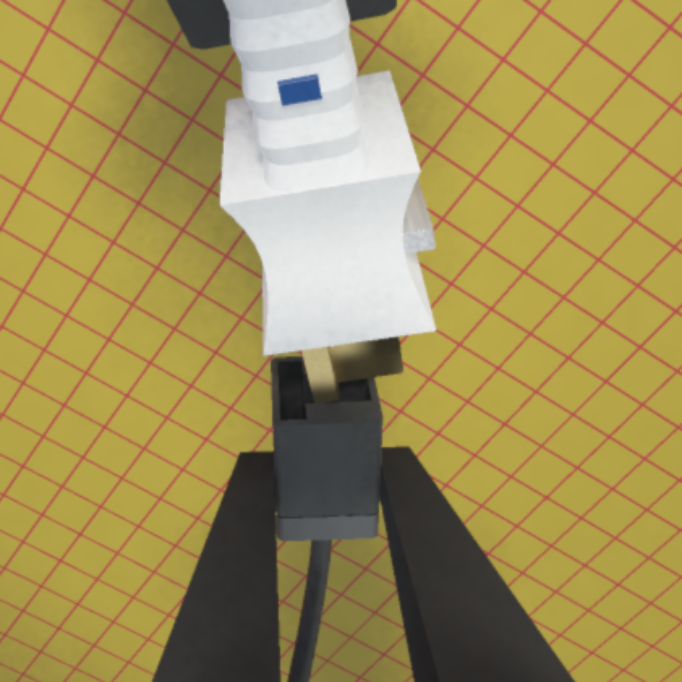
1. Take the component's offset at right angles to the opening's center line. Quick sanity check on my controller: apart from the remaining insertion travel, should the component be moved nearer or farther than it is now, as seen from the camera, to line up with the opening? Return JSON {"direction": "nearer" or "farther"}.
{"direction": "nearer"}
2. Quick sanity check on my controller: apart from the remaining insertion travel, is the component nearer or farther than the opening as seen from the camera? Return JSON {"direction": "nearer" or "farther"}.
{"direction": "farther"}
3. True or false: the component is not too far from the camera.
False
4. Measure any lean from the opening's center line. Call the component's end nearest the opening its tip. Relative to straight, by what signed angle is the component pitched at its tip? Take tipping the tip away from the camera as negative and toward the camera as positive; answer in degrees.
-11°
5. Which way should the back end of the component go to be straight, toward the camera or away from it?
Away from the camera, by 11°.
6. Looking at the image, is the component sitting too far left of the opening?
No
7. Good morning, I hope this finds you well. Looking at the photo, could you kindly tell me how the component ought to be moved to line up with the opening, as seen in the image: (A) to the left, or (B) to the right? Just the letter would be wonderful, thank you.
A
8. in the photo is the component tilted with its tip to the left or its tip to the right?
right
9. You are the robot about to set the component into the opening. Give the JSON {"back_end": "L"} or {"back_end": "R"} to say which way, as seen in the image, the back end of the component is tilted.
{"back_end": "L"}
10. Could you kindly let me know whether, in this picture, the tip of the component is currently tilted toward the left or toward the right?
The tip is tilted toward the right.
